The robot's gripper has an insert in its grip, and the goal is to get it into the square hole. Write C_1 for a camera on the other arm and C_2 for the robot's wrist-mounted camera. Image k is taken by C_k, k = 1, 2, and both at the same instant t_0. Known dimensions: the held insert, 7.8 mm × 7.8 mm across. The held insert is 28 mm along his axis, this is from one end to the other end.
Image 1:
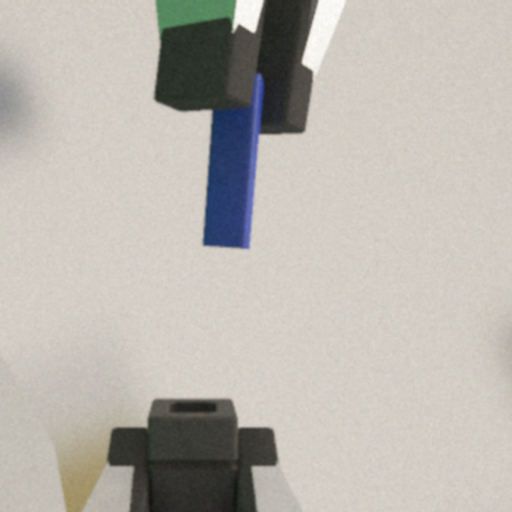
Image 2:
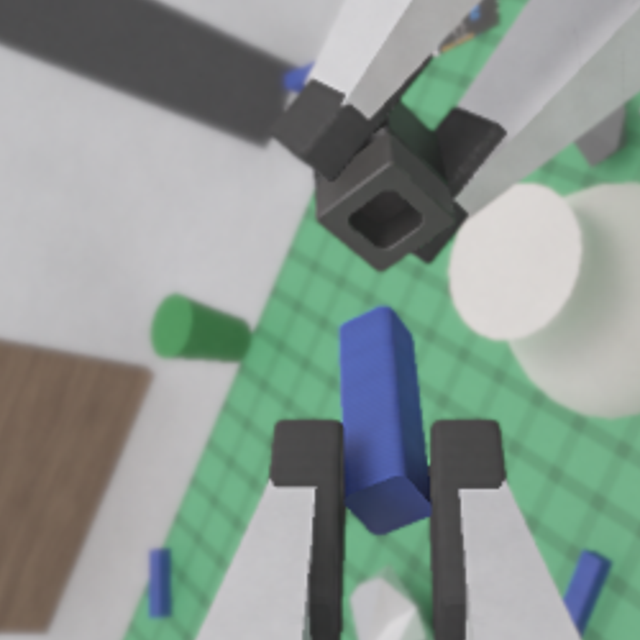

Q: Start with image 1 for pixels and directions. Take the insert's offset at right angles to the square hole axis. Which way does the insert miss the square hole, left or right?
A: right

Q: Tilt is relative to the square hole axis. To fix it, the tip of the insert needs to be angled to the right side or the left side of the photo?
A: It needs to be angled to the right side.

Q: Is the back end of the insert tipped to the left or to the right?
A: right

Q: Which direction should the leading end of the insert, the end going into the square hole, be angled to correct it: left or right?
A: right
